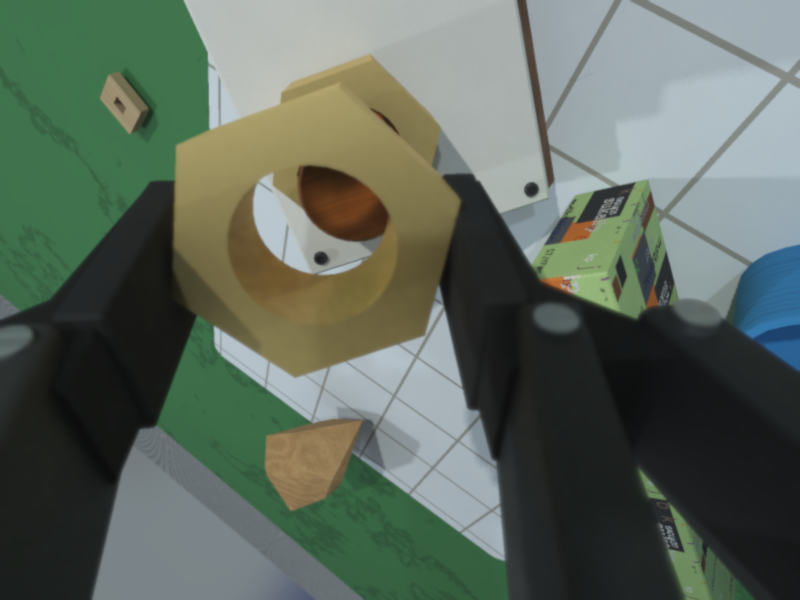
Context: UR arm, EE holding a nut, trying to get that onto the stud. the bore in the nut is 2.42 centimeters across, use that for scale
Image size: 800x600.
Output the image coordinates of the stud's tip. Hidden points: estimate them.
(355, 190)

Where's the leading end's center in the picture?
(321, 212)

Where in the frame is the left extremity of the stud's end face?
(300, 183)

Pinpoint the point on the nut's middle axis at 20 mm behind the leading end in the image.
(314, 249)

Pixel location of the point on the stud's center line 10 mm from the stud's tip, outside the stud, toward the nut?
(355, 206)

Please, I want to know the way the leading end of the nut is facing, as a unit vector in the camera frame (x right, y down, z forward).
[-0.09, -0.43, 0.90]

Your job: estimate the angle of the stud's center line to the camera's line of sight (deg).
17.3 degrees

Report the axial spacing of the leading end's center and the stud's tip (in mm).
11.2 mm

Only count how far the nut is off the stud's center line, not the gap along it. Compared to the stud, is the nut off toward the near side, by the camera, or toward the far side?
Toward the far side, 1.4 mm.

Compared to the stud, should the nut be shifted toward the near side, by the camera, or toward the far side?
Toward the near side, 1.4 mm.

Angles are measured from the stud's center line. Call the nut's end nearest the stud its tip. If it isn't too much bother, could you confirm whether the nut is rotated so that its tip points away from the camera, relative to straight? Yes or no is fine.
Yes
